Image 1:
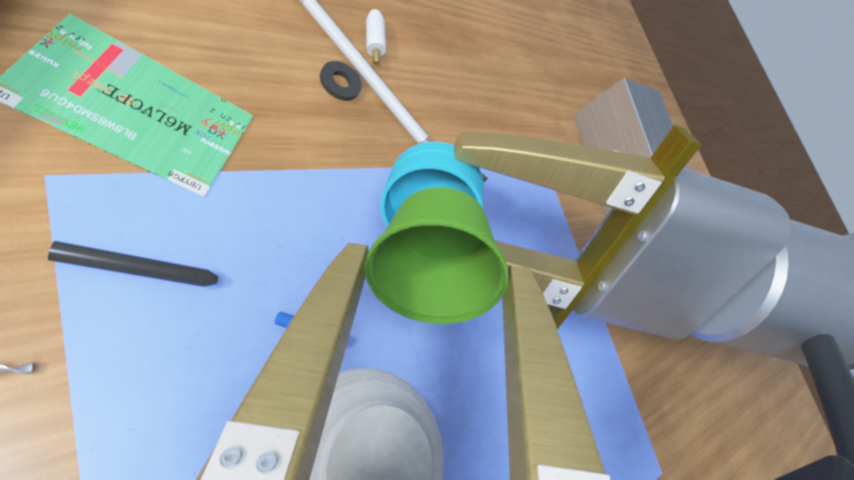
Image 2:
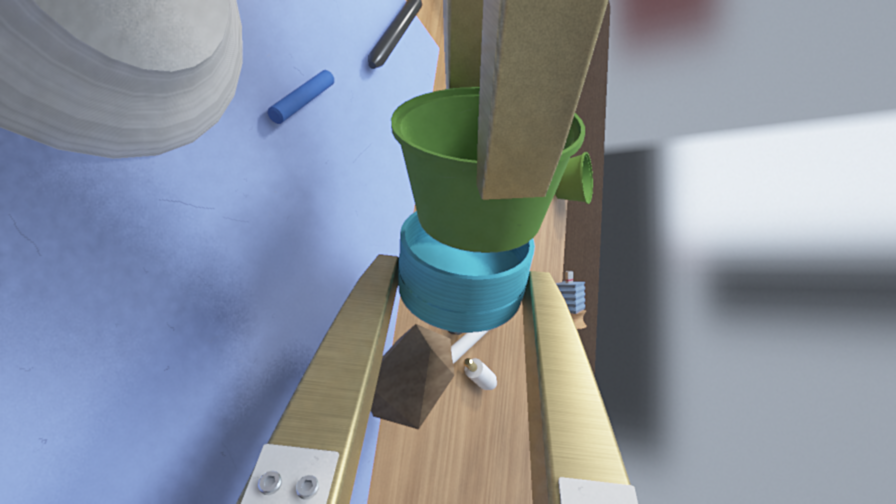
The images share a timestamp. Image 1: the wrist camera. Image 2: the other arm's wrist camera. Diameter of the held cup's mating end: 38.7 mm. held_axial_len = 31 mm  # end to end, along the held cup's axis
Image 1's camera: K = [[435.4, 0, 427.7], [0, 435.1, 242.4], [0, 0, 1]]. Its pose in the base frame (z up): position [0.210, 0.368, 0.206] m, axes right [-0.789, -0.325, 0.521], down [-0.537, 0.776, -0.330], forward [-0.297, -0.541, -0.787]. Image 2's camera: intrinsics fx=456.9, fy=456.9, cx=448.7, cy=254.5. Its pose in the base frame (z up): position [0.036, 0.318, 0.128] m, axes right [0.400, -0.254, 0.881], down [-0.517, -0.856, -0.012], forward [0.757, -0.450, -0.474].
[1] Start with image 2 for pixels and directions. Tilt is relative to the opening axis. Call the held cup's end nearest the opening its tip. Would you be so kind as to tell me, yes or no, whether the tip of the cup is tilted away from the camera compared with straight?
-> Yes

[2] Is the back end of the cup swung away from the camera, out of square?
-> No

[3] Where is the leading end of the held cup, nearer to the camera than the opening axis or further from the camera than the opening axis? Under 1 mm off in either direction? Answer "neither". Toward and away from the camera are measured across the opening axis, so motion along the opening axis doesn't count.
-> nearer

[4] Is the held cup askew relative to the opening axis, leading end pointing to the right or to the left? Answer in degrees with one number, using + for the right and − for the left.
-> 4

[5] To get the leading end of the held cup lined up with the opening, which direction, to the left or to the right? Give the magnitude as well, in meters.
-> left, 0.0028 m

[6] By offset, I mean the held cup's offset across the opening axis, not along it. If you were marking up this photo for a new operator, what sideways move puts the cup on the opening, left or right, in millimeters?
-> Left, 2.8 mm
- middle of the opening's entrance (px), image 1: (431, 211)
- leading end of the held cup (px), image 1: (441, 225)
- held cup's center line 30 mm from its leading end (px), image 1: (435, 276)
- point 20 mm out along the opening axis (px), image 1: (426, 238)
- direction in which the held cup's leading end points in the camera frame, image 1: [0.09, -0.65, 0.75]
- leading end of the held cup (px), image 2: (479, 215)
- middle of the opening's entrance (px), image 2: (467, 236)
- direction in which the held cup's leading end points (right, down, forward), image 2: [-0.03, 0.78, 0.62]
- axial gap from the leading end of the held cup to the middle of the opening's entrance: 0.0117 m
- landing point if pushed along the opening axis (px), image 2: (474, 245)
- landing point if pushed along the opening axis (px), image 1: (443, 210)

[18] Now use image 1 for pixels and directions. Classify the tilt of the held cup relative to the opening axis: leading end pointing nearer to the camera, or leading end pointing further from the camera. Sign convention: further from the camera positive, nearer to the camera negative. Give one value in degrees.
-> -4

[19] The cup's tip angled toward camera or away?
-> toward
